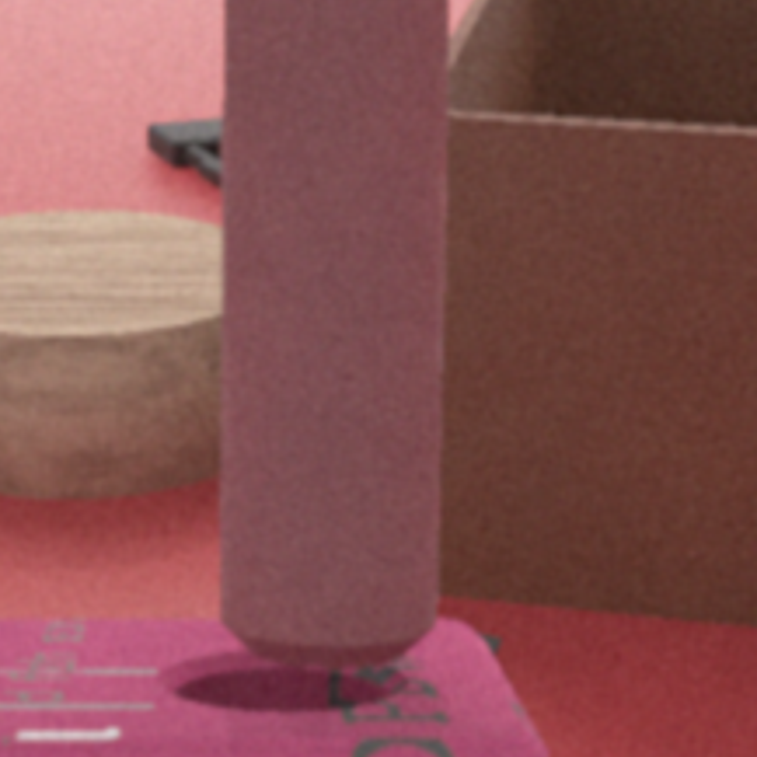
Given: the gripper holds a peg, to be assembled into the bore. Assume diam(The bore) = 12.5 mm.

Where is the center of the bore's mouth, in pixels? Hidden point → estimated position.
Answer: (282, 679)

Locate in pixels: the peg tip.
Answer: (327, 650)

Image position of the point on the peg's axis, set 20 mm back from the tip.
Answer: (332, 296)

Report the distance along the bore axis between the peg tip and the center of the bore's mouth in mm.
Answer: 1.8 mm

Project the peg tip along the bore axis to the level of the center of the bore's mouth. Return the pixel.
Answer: (327, 680)

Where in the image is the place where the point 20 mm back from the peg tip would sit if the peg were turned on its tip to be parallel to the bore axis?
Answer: (332, 296)

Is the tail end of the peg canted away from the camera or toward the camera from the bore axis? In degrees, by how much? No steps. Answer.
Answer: 0°

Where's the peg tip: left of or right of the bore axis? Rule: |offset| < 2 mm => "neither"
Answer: right

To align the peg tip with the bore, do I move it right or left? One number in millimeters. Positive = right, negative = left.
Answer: -2.6

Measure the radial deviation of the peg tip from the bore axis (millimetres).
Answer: 2.6
